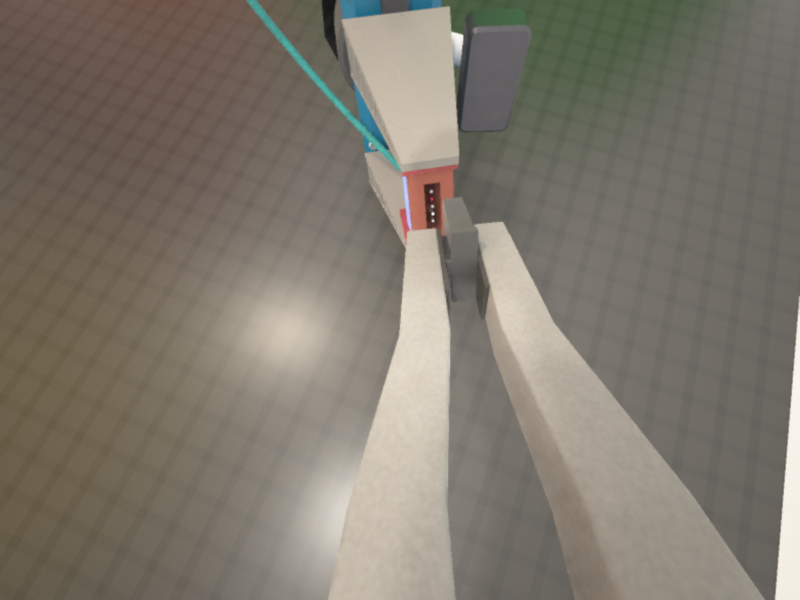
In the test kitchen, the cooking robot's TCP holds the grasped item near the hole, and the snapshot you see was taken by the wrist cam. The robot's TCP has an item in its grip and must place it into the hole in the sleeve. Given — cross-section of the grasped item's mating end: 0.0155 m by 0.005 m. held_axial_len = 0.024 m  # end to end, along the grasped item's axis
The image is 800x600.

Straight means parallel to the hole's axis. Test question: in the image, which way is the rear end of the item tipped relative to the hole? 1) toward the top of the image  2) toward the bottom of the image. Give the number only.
2
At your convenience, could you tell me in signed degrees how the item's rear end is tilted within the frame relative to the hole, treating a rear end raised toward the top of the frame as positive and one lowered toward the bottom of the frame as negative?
-3°
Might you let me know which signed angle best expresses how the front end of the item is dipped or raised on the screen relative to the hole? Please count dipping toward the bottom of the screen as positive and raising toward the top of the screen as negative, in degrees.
-3°
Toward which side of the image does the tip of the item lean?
Right
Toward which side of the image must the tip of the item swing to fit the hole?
Left
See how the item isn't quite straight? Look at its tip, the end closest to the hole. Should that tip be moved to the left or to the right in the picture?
Left
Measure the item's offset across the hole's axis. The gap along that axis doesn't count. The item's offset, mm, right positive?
1.3 mm
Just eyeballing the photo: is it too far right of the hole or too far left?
It's too far right.
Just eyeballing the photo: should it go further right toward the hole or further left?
It should go further left.
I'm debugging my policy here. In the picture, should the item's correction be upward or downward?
Downward
